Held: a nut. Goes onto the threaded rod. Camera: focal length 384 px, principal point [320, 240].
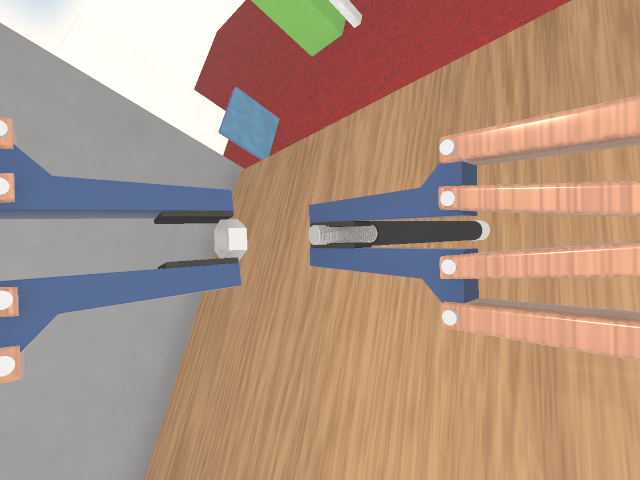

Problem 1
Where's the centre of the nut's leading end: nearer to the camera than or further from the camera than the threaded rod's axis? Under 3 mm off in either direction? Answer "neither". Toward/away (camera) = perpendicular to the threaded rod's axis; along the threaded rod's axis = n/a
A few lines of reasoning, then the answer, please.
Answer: Leading end at [239, 239], threaded rod at [313, 235]
Gap along the axis ≈ 28.1 mm
Pushed straight on, it lands at [304, 237]
Its miss has a component of 9.1 px further from the camera
Scale that way ≈ 1.47 px/mm
Offset = 9.1 / 1.47 = 6.2 mm
Answer: further
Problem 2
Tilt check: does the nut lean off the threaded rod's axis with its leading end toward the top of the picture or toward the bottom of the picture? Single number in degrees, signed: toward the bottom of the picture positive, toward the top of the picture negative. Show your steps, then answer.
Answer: Leading end at [239, 239]
10 mm back along its center line: [212, 240]
If it were straight, that would be at [212, 240]
The difference has a component of 0.4 px toward the top of the picture
At about 2.94 px/mm, that's 0.4 / 2.94 = 0.1 mm
Its tail end leans asin(0.1 / 10) = 1° that way, so its leading end points toward the bottom of the picture
Answer: 1
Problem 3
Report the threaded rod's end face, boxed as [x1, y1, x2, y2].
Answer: [308, 225, 319, 245]
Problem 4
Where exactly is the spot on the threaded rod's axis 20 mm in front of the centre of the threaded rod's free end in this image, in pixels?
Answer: [268, 236]
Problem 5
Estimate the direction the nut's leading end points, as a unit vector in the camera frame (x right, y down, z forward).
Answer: [0.80, -0.02, 0.60]
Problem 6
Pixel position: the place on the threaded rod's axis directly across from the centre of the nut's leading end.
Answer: [247, 237]
